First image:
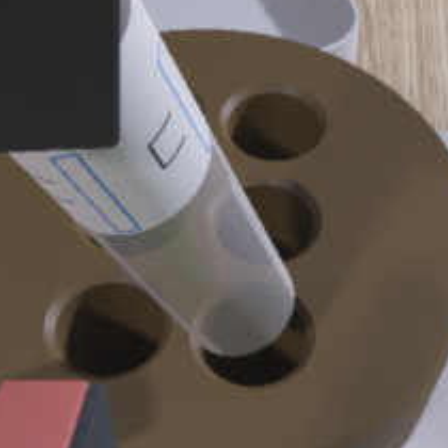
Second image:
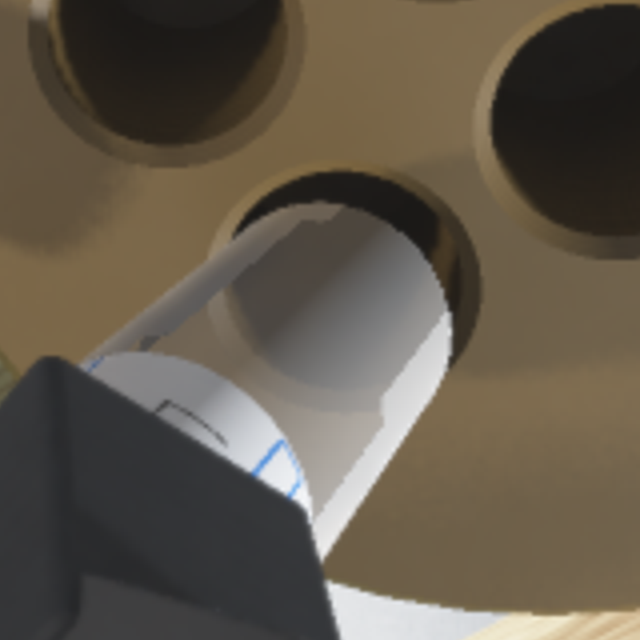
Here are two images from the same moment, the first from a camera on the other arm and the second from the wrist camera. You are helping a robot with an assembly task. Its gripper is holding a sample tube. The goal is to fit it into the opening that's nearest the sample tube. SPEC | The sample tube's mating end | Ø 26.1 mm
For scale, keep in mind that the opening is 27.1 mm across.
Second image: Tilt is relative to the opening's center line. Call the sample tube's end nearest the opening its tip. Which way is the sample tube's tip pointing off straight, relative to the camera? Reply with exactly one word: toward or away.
away

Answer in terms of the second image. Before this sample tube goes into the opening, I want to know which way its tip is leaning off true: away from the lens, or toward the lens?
Away from the lens

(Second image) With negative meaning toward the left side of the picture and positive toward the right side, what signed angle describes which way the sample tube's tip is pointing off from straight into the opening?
+15.1°

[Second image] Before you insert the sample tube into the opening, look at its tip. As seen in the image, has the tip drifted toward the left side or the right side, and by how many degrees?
The right side, 15.1 degrees

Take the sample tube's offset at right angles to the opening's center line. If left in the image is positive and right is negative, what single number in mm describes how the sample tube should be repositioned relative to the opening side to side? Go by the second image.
-1 mm

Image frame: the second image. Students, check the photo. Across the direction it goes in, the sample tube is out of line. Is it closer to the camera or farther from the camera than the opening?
Closer

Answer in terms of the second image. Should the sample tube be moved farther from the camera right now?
Yes

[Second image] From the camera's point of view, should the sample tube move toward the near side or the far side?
Toward the far side.
